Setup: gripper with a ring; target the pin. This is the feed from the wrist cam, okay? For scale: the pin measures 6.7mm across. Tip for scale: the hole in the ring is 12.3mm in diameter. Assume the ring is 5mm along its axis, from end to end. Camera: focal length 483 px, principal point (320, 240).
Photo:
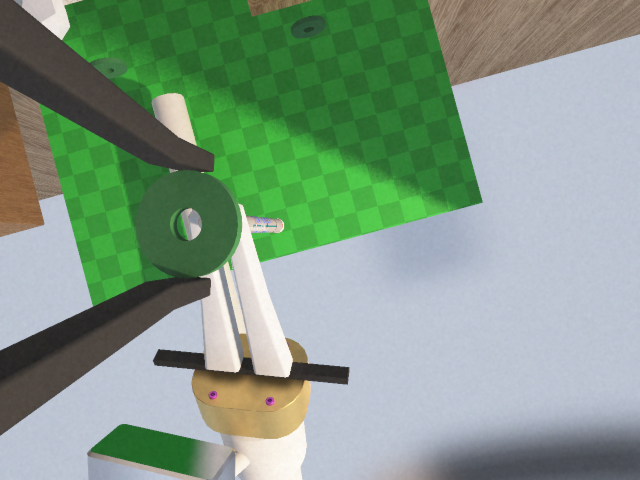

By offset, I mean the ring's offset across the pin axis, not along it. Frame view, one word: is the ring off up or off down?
down
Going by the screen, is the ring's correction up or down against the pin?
The correction is up on the screen.
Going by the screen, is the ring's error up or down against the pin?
The error is down on the screen.
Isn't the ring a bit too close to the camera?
Yes
